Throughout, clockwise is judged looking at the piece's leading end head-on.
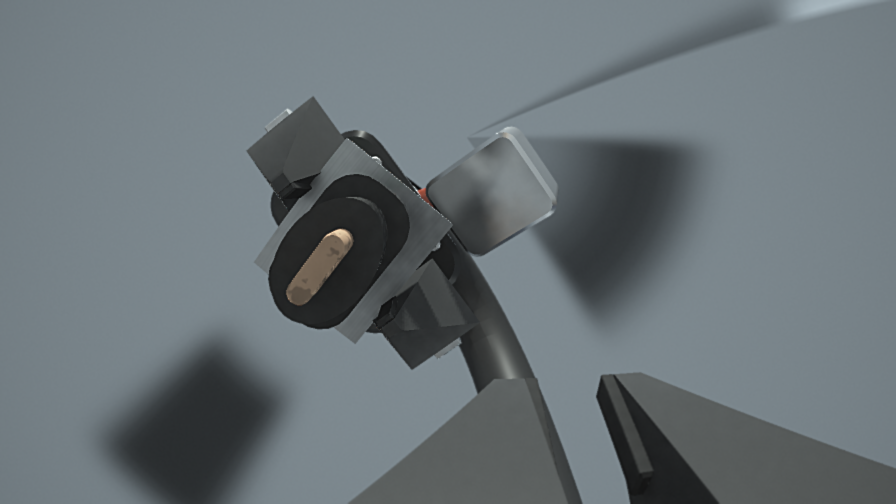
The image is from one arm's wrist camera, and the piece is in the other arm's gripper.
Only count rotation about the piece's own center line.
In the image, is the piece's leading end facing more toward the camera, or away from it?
toward

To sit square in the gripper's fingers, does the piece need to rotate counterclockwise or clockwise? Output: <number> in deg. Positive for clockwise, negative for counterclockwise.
14

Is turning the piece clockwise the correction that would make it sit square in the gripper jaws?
yes
